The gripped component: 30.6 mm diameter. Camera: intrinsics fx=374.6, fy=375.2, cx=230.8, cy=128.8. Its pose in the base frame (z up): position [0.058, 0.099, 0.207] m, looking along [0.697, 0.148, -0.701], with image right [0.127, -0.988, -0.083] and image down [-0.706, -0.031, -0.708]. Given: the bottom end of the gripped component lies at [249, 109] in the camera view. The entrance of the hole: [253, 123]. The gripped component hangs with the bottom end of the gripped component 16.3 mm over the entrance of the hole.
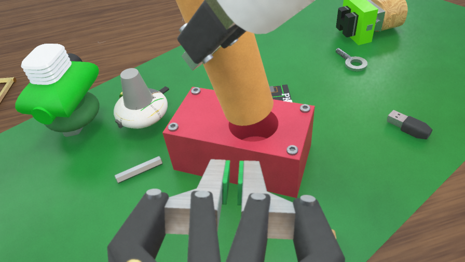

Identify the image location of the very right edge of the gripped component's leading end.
[270, 104]
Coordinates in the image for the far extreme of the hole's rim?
[252, 106]
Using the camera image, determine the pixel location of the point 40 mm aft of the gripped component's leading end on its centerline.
[231, 57]
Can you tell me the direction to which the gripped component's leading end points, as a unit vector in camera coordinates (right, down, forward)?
[0.28, 0.66, 0.70]
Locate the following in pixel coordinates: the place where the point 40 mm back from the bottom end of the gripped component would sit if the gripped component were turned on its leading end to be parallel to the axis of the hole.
[245, 53]
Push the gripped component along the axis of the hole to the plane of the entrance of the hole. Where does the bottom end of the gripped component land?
[250, 128]
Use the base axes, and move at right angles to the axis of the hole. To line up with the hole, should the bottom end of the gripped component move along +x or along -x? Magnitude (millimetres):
+x, 4 mm
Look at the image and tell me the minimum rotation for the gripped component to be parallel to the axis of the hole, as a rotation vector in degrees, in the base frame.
[11, 4, 0]
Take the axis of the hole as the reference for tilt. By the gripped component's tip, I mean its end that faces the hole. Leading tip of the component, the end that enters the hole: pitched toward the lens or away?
Away
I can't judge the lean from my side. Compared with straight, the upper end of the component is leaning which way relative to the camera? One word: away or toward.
toward
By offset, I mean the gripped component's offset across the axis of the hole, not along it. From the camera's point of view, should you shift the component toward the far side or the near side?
The far side
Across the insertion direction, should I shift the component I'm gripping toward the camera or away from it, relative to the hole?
I should shift it away from the camera.
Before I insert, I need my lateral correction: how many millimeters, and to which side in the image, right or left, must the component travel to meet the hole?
2 mm, right
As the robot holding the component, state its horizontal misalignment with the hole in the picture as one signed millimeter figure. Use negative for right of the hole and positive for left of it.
+2 mm
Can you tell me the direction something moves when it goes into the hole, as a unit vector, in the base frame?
[0.00, 0.00, -1.00]
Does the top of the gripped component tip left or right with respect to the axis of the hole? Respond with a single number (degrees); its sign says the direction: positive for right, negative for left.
-12
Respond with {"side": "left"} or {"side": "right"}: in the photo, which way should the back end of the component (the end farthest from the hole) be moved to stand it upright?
{"side": "right"}
